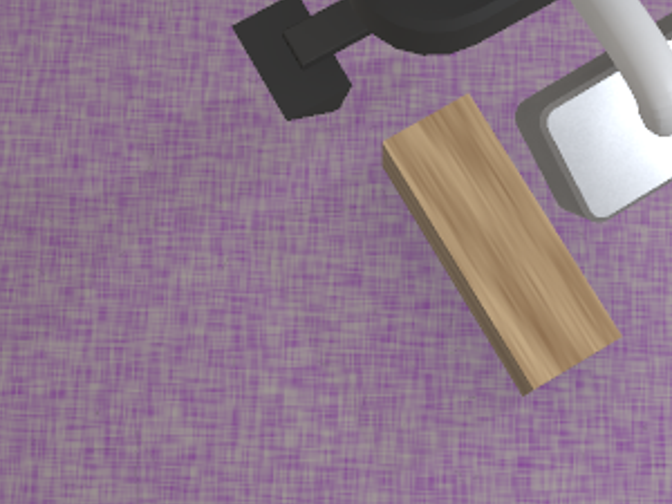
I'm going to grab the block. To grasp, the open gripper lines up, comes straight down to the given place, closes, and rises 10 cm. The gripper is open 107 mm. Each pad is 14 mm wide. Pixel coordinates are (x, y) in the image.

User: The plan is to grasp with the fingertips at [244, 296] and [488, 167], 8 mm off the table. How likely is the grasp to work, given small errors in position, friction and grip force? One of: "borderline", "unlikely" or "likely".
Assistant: unlikely
